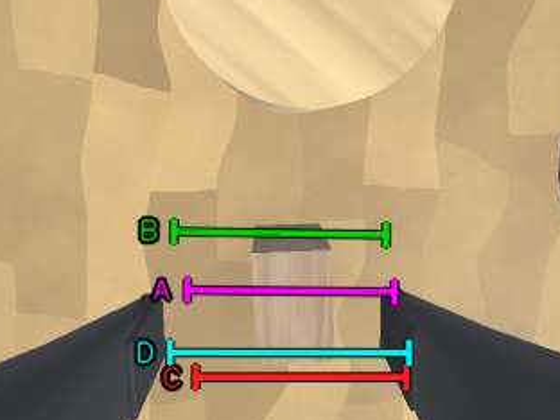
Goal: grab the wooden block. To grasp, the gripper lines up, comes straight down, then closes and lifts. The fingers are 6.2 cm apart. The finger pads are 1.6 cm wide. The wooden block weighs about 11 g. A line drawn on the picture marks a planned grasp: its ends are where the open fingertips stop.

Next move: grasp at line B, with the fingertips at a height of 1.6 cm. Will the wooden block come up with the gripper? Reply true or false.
true
